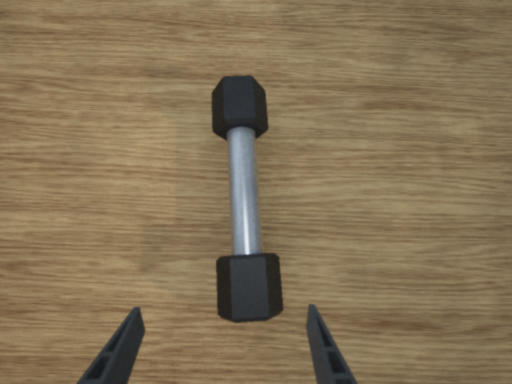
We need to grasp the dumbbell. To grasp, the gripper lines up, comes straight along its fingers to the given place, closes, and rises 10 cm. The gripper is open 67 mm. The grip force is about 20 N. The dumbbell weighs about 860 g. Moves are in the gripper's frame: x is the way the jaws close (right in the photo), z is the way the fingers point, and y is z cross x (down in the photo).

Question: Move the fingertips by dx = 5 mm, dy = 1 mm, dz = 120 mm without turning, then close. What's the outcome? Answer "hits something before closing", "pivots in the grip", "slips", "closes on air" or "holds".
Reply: holds

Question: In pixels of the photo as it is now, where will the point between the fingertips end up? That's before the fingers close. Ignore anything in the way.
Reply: (242, 191)
